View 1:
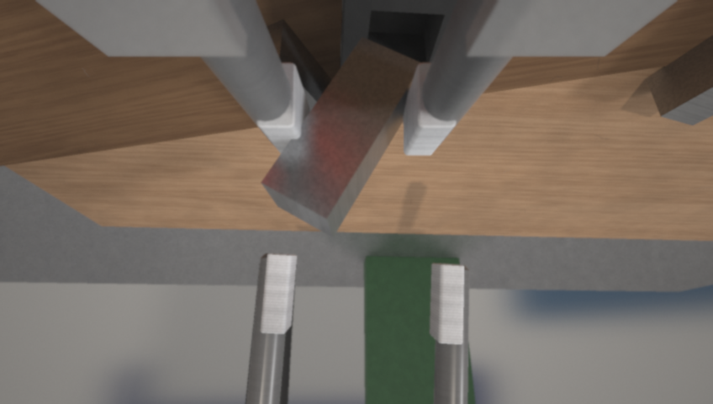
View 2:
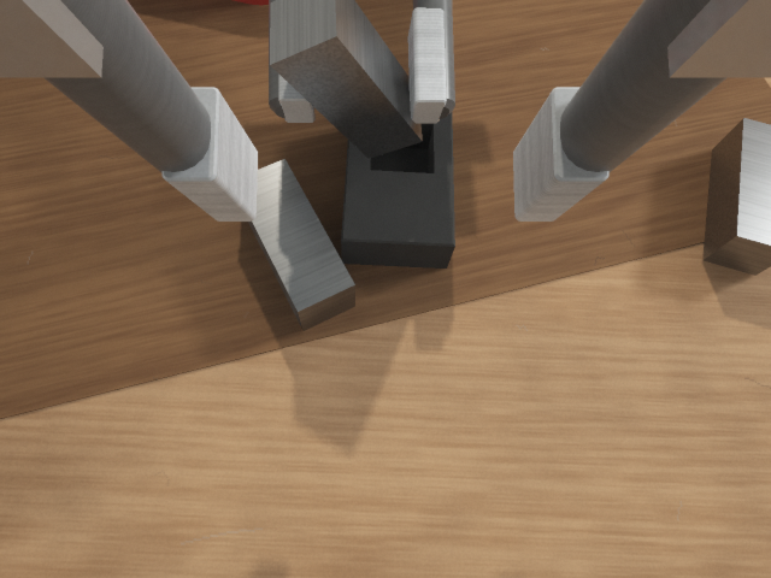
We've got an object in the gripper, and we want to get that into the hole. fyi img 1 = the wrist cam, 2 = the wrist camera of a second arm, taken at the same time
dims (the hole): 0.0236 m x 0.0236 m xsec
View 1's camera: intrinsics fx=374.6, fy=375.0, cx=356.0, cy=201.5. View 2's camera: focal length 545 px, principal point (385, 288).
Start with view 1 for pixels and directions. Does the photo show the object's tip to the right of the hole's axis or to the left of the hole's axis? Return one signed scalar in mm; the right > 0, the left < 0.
-4.5
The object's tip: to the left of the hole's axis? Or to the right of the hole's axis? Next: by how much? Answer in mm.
left, 4.5 mm
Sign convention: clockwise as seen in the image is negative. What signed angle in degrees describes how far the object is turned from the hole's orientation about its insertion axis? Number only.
4
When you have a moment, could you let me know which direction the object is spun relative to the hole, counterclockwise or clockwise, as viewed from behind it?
Counterclockwise
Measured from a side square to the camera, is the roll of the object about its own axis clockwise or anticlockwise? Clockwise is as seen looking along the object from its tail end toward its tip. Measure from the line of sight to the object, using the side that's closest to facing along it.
anticlockwise
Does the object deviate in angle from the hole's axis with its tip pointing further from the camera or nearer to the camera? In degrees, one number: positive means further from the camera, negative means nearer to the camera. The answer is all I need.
-1
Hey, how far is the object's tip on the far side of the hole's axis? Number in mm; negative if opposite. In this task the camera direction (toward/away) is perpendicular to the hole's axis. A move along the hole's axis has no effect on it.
0.0
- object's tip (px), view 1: (389, 72)
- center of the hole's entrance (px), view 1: (401, 42)
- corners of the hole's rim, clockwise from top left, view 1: (371, 10), (444, 14), (427, 68), (364, 65)
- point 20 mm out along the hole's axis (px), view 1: (404, 88)
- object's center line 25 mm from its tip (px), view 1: (352, 130)
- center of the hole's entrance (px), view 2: (402, 145)
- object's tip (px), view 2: (393, 124)
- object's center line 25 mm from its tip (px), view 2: (358, 84)
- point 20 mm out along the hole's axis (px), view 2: (407, 109)
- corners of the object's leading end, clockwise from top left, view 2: (365, 108), (418, 89), (422, 141), (368, 158)
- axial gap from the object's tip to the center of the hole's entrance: 12.8 mm
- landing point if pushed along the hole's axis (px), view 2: (390, 146)
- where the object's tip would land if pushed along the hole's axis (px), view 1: (388, 43)
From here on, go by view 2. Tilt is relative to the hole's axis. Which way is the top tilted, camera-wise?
Toward the camera.
